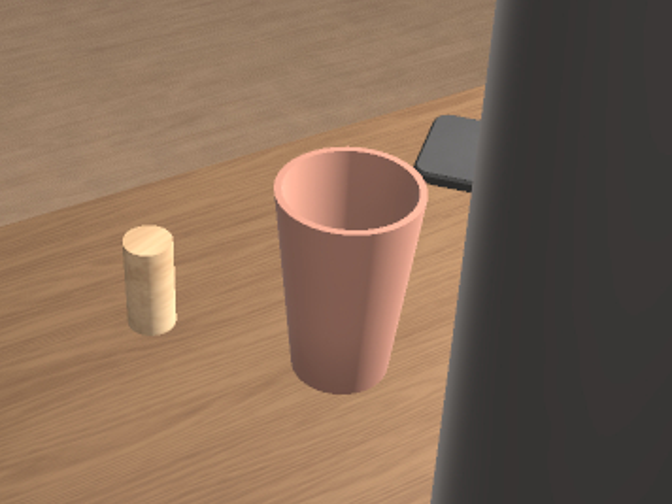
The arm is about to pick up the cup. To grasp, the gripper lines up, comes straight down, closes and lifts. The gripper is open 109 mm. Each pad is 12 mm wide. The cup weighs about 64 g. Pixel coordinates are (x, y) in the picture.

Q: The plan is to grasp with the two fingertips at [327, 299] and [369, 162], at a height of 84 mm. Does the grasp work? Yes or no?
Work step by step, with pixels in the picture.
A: Way in: clear.
The fingers overlap it by 21 mm from their tips.
Width at the pads: 68 mm
Once gripped, the pads press on it about 5° from head-on.
Weight: about 64 g
Center of mass: [344, 281], 2 mm horizontally from the middle of where it's gripped
The pads can hold that.
Answer: Yes
